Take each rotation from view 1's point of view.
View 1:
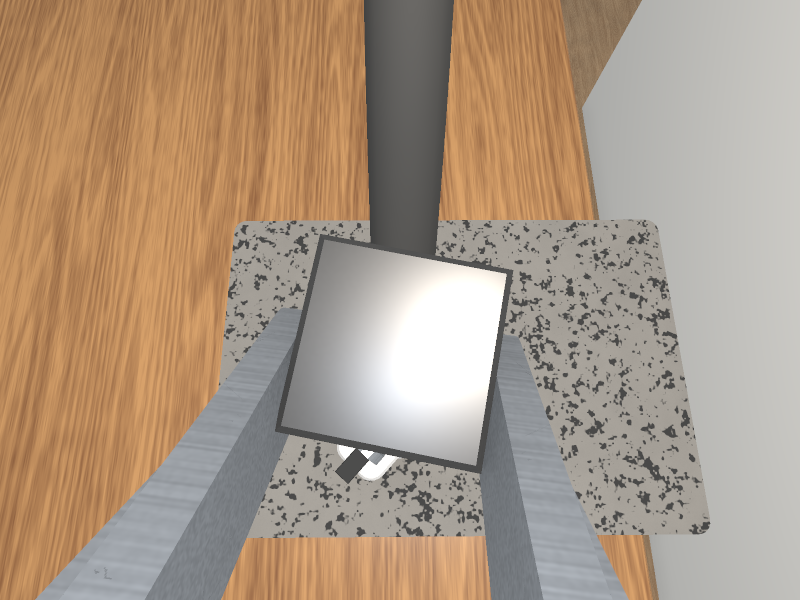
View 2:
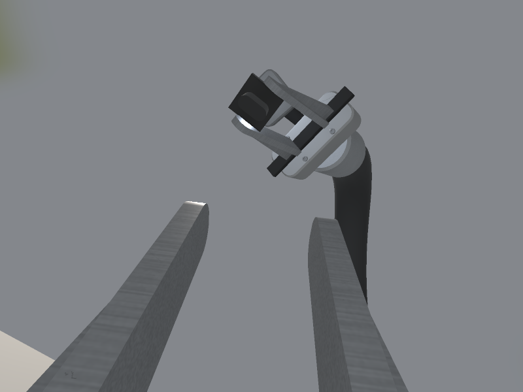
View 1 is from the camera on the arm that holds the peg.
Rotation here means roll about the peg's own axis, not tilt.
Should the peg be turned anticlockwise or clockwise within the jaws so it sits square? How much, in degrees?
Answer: 4° anticlockwise
